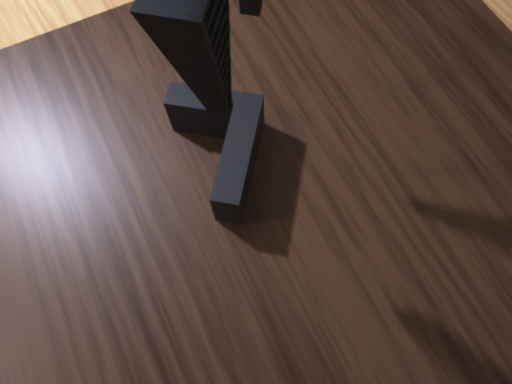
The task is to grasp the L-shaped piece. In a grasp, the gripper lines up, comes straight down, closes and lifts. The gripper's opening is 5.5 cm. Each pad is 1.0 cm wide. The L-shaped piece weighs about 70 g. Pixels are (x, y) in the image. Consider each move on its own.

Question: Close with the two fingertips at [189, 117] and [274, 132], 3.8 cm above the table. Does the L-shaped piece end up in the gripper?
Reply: No

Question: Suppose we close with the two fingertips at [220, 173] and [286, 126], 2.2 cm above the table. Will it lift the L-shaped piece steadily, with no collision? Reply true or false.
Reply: false

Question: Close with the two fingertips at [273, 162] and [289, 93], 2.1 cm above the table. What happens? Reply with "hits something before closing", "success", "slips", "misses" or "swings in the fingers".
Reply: misses

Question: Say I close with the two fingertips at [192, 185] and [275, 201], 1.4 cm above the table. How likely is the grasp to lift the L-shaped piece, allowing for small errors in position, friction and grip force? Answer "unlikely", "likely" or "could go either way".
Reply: likely
